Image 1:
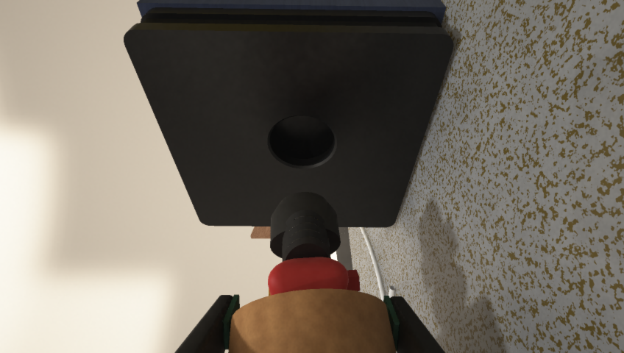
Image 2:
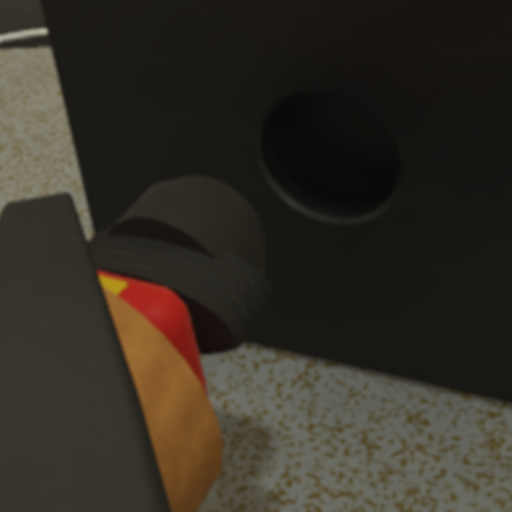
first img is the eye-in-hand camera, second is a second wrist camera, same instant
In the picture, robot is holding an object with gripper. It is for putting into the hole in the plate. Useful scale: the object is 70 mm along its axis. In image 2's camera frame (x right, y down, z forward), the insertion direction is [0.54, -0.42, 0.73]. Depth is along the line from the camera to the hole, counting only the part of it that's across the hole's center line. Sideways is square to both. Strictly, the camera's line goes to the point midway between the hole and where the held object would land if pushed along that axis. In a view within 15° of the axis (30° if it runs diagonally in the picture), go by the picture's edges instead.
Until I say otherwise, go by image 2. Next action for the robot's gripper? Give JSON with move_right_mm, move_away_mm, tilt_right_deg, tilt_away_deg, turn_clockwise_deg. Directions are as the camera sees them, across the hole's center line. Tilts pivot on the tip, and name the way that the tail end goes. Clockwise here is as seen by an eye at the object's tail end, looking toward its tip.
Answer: {"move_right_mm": 9.6, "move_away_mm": -8.9, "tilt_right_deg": -1, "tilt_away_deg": -5, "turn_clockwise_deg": 0}
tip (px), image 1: (303, 207)
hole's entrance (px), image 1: (302, 144)
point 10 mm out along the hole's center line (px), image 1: (301, 158)
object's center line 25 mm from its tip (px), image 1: (306, 260)
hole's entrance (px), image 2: (325, 158)
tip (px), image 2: (214, 220)
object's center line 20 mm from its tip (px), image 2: (163, 283)
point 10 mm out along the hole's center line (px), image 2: (307, 182)
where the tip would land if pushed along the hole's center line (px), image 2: (268, 156)
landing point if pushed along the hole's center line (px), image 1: (304, 164)
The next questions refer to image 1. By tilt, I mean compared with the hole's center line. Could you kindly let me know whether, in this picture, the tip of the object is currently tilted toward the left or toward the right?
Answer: The tip is tilted toward the left.
